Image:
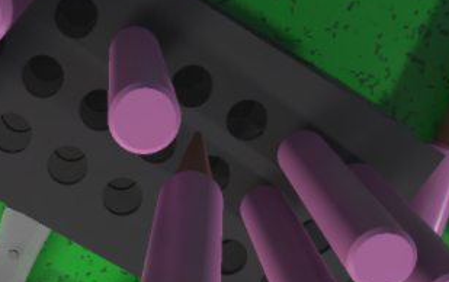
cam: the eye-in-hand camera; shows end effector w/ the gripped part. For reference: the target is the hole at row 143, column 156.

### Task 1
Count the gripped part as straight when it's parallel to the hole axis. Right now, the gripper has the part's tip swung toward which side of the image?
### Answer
Right
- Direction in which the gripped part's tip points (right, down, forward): [0.16, -0.46, 0.87]
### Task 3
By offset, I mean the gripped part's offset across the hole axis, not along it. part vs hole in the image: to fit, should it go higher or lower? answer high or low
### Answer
low
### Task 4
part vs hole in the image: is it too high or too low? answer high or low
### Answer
high
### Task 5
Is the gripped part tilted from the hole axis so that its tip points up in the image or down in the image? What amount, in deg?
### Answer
Up, 3.7°
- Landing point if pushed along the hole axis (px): [191, 118]
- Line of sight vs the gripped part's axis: 17.4°
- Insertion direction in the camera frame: [0.04, -0.41, 0.91]
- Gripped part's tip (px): [198, 135]
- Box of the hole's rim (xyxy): [135, 122, 176, 163]
